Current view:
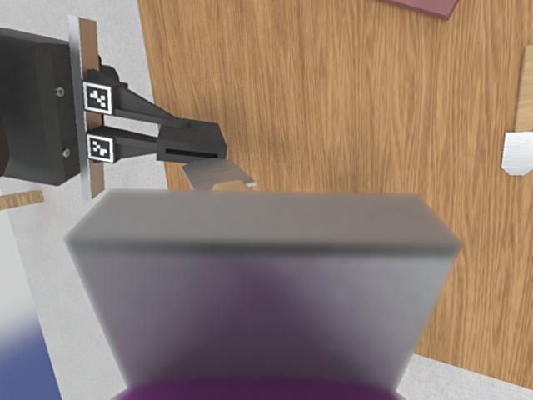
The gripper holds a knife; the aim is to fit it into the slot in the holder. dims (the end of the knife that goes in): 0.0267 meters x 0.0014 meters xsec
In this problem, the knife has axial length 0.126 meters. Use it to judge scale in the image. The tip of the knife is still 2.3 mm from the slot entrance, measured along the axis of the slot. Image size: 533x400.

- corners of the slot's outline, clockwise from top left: (165, 148), (218, 154), (217, 159), (165, 153)
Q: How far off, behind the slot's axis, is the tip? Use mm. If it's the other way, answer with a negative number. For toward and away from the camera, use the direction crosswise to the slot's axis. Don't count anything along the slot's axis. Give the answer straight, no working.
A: 3
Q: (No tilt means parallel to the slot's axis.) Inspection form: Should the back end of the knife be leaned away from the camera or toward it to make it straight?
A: The back end should be leaned 3° away from the camera.
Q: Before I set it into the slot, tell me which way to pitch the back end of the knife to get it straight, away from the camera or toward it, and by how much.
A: Away from the camera by 3°
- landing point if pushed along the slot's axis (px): (203, 158)
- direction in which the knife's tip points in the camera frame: [-0.41, -0.39, 0.82]
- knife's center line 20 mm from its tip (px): (213, 171)
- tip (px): (203, 160)
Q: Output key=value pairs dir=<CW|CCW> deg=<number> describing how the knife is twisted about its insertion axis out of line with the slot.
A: dir=CCW deg=11
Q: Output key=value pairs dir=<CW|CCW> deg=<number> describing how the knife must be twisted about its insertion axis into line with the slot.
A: dir=CW deg=11
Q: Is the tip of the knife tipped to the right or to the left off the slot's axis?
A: left
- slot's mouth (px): (192, 153)
